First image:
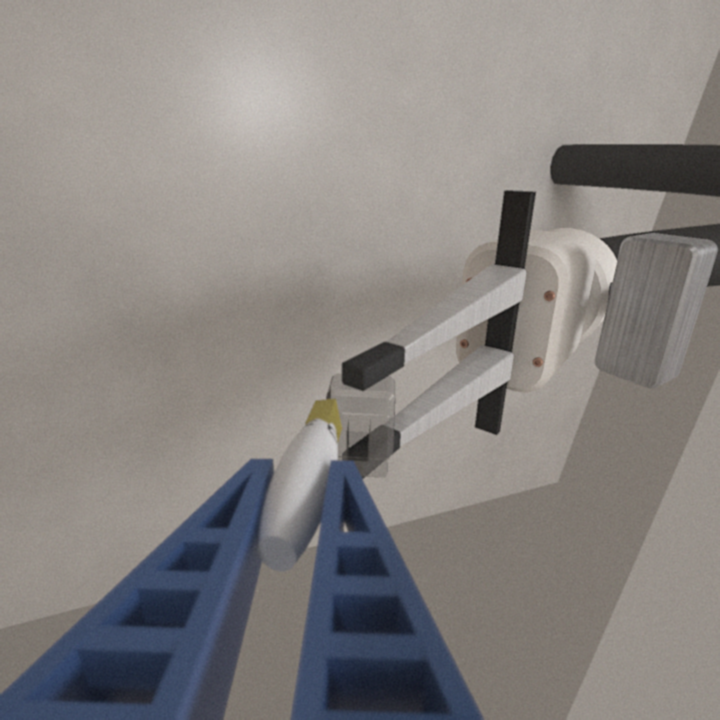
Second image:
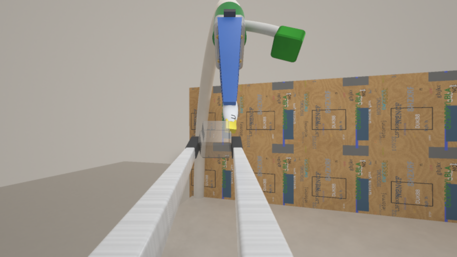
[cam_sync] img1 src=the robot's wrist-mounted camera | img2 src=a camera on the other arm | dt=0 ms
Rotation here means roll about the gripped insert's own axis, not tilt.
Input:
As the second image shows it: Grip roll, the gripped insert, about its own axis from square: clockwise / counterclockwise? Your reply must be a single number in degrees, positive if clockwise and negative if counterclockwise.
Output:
10
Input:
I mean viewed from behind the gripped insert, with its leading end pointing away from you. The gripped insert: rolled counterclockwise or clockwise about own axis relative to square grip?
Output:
counterclockwise
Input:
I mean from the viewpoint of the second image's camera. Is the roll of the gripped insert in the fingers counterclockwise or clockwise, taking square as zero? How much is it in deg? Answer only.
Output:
clockwise, 10°
